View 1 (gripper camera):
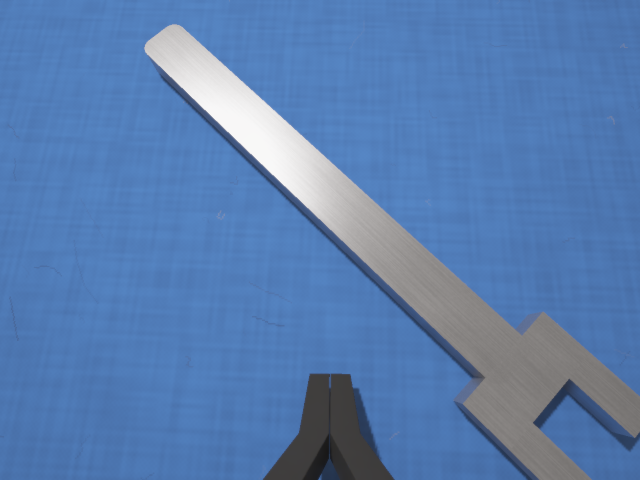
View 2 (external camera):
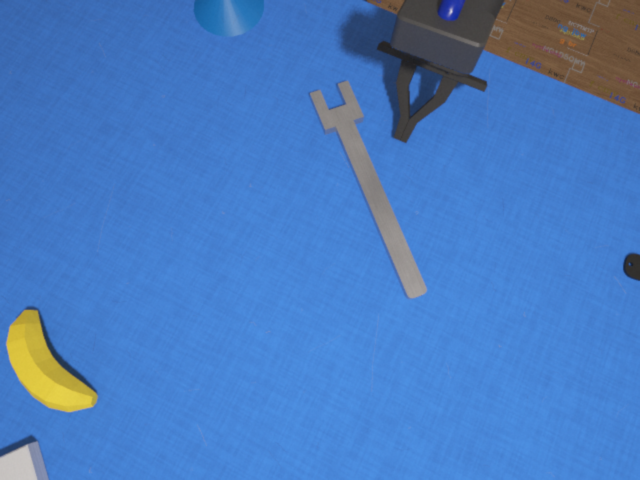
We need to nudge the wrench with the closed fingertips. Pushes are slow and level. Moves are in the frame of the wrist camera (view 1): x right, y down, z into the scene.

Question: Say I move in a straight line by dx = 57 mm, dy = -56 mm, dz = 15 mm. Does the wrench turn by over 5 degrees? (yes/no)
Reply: yes
